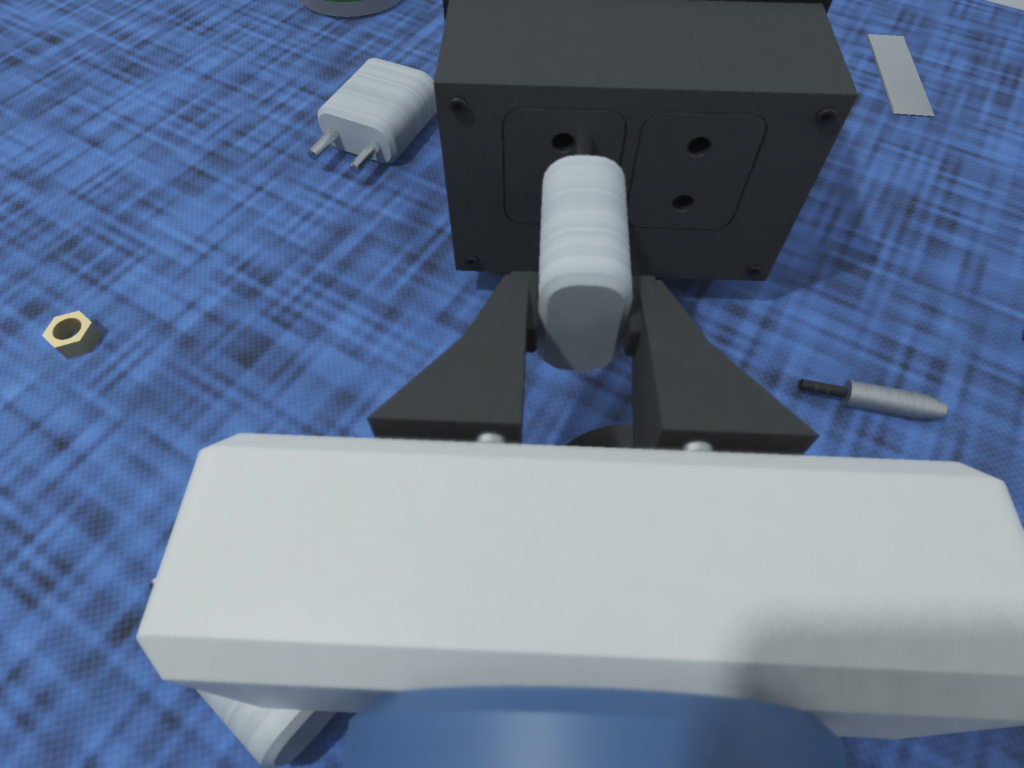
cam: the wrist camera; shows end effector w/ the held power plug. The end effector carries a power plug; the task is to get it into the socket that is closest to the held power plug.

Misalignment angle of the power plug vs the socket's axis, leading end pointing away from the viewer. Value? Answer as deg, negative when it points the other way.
0
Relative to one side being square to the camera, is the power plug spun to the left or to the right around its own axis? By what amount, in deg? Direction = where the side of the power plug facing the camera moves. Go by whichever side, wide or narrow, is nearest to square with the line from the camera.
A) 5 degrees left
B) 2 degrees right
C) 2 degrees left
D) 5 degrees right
D
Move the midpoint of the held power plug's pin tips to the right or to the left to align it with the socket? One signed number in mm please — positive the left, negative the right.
5.0
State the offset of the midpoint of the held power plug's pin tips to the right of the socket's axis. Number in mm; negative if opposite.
5.0
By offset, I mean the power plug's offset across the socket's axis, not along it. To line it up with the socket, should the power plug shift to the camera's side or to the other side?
the other side
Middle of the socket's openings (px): (561, 172)
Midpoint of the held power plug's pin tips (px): (579, 166)
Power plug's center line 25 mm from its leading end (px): (580, 234)
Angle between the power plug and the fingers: 0 degrees
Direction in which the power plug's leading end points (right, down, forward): [0.04, -0.84, 0.53]
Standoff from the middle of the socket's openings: 0.1 mm
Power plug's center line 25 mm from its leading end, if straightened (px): (580, 234)
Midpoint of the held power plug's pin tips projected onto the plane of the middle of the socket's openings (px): (579, 166)
